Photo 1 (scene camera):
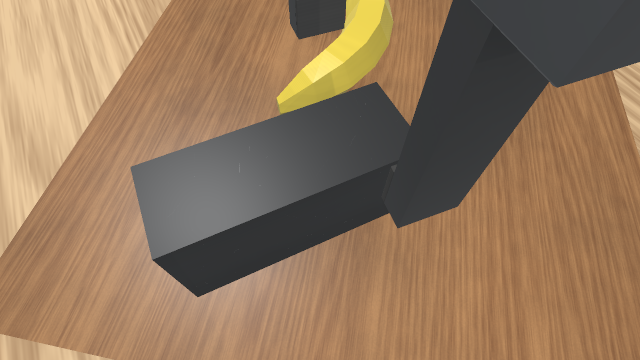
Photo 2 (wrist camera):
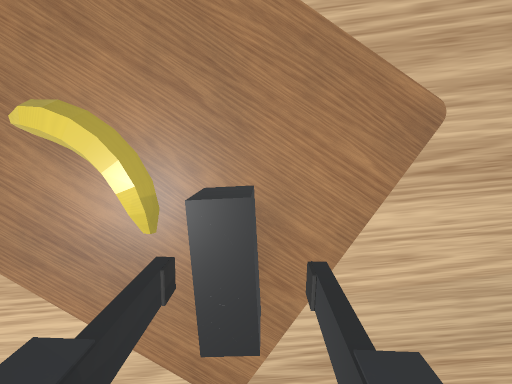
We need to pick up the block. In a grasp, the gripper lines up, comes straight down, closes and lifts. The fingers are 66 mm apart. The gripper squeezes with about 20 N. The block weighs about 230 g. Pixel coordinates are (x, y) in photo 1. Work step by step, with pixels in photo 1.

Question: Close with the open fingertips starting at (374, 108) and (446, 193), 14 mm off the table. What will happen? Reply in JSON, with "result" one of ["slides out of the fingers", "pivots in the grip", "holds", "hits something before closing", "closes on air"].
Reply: Way in: clear.
Between the pads: nothing. They close 7 mm to the side of it.
Answer: {"result": "closes on air"}
